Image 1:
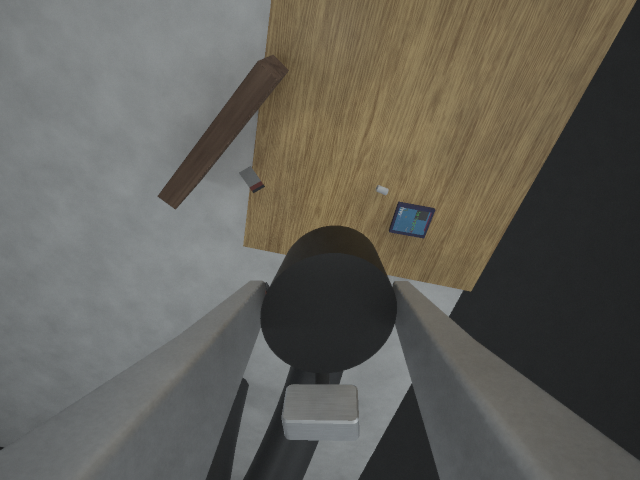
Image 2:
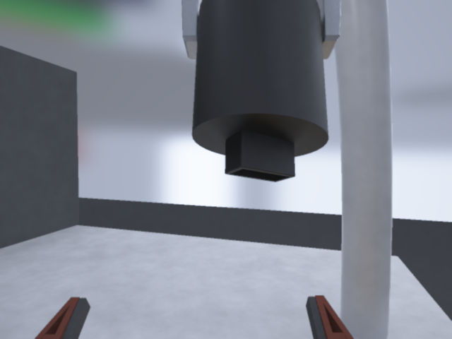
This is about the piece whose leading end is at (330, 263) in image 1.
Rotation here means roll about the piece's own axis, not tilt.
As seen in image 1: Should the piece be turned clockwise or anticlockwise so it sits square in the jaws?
Clockwise
